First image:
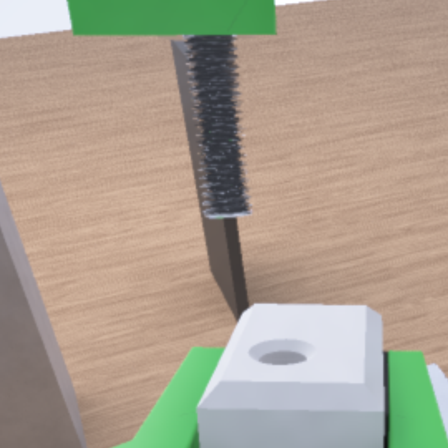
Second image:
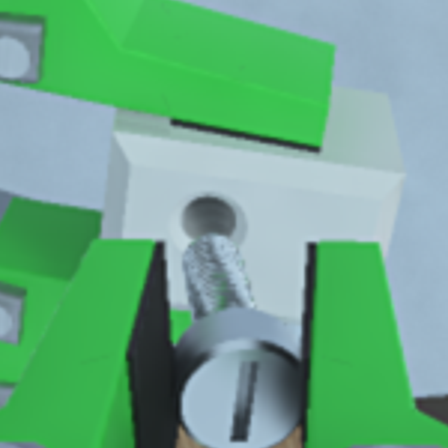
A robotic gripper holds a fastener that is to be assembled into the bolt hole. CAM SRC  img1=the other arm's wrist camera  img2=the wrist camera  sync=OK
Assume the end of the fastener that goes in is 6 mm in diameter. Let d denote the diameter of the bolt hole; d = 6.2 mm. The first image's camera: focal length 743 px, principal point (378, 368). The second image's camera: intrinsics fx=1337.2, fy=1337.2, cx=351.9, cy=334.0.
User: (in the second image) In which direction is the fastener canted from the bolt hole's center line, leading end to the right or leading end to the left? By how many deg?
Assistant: 7° left

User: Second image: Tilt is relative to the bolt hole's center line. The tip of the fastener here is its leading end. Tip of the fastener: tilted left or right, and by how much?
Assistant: Left by 7°

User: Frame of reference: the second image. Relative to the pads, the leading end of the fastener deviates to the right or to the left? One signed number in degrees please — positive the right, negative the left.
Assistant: -11

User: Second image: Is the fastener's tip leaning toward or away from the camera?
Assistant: It's leaning away from the camera.

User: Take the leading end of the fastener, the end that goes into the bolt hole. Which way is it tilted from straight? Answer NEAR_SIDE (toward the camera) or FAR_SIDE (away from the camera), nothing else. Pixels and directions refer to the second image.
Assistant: FAR_SIDE

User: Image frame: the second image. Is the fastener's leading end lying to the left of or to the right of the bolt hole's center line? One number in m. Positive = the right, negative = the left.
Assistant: 0.0005

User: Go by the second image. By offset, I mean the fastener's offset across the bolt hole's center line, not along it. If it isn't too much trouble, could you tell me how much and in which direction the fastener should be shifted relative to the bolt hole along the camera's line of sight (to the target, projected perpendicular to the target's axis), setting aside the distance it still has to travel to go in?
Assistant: 5.8 mm away from the camera
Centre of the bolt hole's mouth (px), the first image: (282, 351)
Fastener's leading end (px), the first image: (228, 215)
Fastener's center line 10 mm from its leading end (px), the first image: (219, 126)
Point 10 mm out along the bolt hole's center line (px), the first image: (280, 276)
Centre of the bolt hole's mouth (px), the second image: (208, 226)
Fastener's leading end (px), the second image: (211, 260)
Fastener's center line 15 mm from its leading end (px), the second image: (229, 338)
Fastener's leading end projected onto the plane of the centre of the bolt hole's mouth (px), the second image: (214, 179)
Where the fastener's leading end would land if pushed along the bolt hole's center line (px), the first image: (237, 350)
